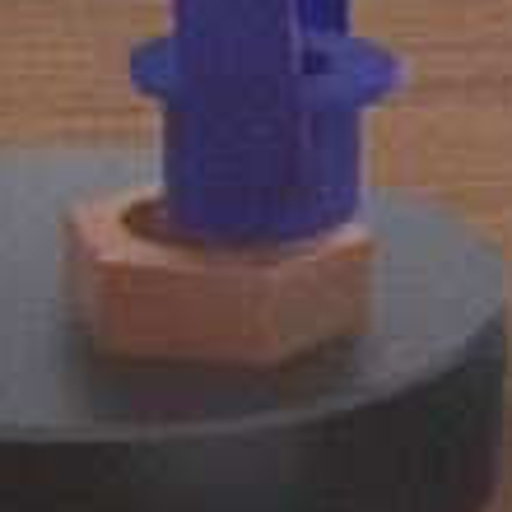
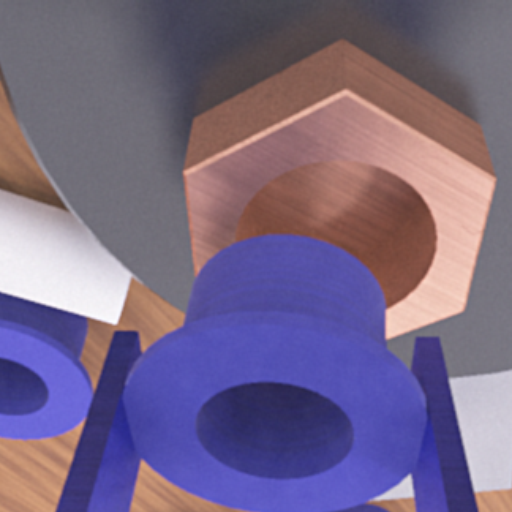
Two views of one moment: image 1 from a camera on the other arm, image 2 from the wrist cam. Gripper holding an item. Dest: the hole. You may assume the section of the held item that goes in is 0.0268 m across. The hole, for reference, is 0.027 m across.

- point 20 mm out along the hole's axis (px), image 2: (339, 358)
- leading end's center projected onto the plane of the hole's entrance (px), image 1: (259, 238)
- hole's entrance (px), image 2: (335, 249)
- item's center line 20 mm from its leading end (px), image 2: (275, 429)
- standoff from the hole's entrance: 4.9 mm
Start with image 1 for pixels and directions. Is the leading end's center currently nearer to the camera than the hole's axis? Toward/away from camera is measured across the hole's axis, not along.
yes
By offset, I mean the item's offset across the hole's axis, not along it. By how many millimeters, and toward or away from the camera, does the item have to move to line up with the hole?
7.7 mm away from the camera.
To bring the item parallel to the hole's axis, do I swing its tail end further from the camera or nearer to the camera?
further
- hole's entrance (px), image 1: (217, 219)
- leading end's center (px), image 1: (260, 205)
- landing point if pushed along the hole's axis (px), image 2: (288, 289)
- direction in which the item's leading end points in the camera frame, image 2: [0.05, -0.75, 0.66]
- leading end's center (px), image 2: (287, 313)
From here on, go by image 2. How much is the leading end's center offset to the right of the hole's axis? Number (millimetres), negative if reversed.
-6.5
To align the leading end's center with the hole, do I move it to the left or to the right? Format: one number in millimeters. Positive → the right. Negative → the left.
6.5
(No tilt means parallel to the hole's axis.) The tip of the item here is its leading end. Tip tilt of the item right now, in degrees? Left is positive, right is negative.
-3°
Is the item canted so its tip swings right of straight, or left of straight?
Right
